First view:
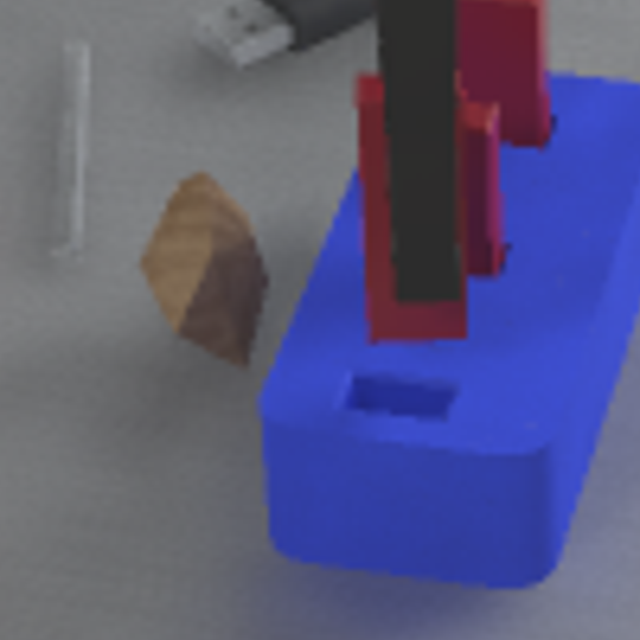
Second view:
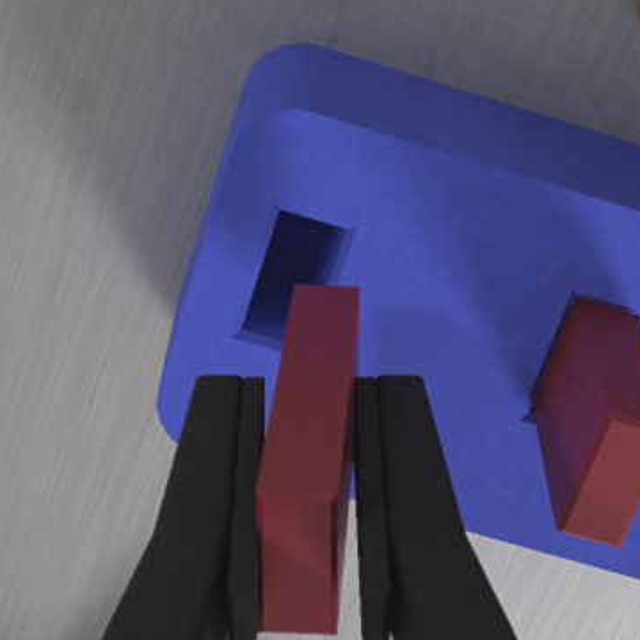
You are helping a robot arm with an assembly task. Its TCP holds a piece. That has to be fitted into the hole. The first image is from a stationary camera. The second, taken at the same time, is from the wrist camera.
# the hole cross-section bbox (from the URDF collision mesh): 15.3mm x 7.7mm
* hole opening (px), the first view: (397, 394)
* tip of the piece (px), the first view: (417, 328)
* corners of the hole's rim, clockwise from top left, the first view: (353, 371), (454, 384), (442, 417), (340, 403)
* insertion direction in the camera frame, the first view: [-0.01, 0.72, 0.69]
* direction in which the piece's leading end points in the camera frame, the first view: [-0.02, 0.69, 0.72]
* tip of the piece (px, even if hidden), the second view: (327, 344)
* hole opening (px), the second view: (293, 283)
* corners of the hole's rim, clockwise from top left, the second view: (279, 212), (347, 232), (306, 351), (240, 332)
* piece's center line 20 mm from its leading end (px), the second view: (315, 433)
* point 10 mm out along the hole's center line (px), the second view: (289, 320)
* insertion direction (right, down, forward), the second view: [0.02, -0.44, 0.90]
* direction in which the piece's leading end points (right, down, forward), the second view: [0.07, -0.44, 0.89]
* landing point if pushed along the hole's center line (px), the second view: (328, 311)
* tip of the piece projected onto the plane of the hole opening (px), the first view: (419, 375)
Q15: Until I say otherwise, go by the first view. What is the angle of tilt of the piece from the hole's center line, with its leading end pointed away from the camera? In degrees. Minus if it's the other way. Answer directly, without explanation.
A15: 3
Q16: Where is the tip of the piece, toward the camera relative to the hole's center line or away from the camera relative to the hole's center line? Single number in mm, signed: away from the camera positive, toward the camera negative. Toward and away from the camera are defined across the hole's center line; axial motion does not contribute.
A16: 4
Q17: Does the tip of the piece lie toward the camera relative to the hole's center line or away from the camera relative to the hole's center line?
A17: away
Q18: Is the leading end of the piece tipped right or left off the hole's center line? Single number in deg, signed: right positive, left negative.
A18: 0
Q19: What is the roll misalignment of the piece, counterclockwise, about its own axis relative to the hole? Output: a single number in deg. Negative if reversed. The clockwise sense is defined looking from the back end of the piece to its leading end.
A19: 17
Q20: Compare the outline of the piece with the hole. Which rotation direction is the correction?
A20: Clockwise
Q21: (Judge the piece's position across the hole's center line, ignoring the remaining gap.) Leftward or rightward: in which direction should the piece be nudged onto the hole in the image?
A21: Leftward
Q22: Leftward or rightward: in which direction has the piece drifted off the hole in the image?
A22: Rightward
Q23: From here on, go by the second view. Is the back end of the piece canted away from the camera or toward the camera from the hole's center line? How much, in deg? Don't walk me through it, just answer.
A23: 0°
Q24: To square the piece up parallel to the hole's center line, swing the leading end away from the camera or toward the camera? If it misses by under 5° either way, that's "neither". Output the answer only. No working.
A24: neither
